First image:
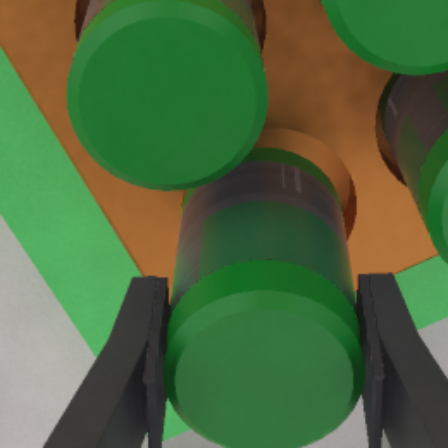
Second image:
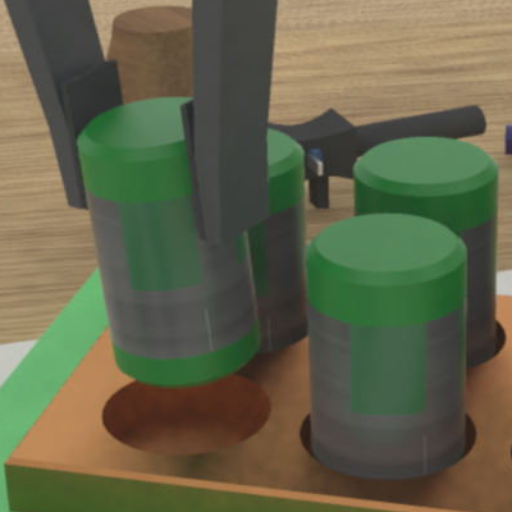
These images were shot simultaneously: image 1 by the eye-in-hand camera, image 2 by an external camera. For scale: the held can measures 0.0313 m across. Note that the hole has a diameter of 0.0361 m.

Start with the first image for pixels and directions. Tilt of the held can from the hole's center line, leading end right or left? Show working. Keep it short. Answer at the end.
Leading end at (261, 215)
50 mm back along its center line: (264, 370)
If it were straight, that would be at (282, 355)
The difference has a component of 20.1 px left
At about 6.46 px/mm, that's 20.1 / 6.46 = 3.1 mm
Its tail end leans asin(3.1 / 50) = 4° that way, so its leading end points right
Answer: Right

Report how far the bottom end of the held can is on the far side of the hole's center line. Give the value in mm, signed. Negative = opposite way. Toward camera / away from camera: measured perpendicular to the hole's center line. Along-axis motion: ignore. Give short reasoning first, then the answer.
The first image: leading end at (261, 215), hole at (269, 210)
The second image: leading end at (188, 355), hole at (186, 410)
Let g be the gap along the axis, d the offset away from the first image's camera, and s the offset to the right in the first image
s ≈ -1.7 mm
In the first image it looks 0.7 mm out along the axis: 0.43 g + 0.9 d + 0.01 s = 0.7
In the second image it looks 11.5 mm out along the axis: 0.87 g - 0.4 d - 0.3 s = 11.5
Solving: g = 10.7 mm, d = -4.3 mm
Answer: -4.3

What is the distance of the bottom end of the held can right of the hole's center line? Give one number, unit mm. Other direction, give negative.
-1.7

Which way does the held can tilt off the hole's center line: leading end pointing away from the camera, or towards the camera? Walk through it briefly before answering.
Leading end at (261, 215)
50 mm back along its center line: (264, 370)
If it were straight, that would be at (282, 355)
The difference has a component of 12.8 px away from the camera
At about 5.43 px/mm, that's 12.8 / 5.43 = 2.4 mm
Its tail end leans asin(2.4 / 50) = 3° that way, so its leading end points towards the camera
Answer: Towards
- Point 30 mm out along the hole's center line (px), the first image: (281, 281)
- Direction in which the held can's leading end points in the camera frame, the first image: [-0.01, -0.49, 0.87]
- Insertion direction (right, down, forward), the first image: [-0.07, -0.44, 0.90]
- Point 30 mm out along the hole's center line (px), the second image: (178, 282)
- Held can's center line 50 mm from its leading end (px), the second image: (155, 137)
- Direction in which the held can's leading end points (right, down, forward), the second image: [0.13, 0.90, 0.41]
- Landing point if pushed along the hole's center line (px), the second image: (191, 399)
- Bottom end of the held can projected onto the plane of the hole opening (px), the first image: (258, 192)

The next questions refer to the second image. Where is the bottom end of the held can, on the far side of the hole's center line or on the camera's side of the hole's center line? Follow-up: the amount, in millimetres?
Far side, 4.5 mm
